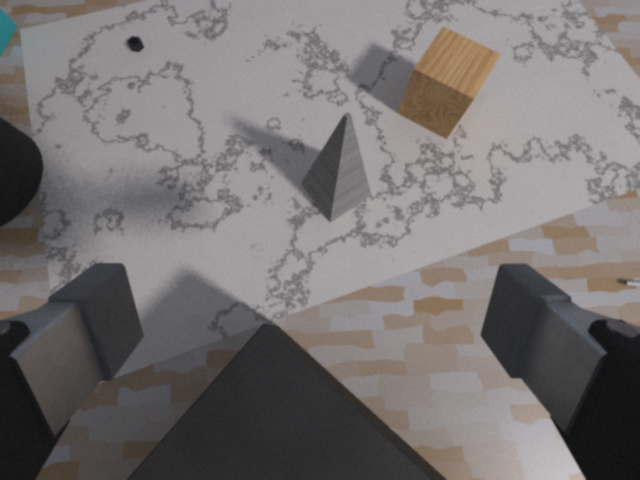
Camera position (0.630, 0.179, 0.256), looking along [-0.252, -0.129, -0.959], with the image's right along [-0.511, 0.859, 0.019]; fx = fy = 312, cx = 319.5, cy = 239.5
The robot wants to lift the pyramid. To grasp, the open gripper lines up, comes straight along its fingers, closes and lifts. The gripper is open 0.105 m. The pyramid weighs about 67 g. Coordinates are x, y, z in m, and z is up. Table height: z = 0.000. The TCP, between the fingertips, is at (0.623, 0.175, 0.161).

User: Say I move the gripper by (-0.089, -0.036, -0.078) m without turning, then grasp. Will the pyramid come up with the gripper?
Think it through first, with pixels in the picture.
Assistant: Open fingertips: (253, 158) and (421, 160)
Their height above the table: 0.083 m
Way in: clear.
Between the pads: nothing. They close 0.006 m short of it.
Answer: No.
